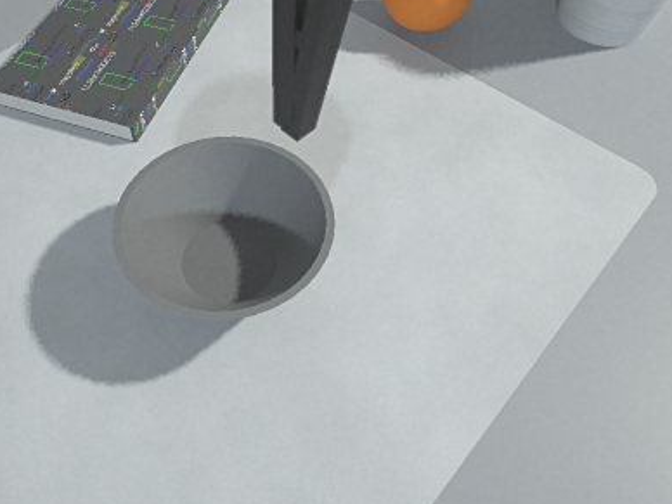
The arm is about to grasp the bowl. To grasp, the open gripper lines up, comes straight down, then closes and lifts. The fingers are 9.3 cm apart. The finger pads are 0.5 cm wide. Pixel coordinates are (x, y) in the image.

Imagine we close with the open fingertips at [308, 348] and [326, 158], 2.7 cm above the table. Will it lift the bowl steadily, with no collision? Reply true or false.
false
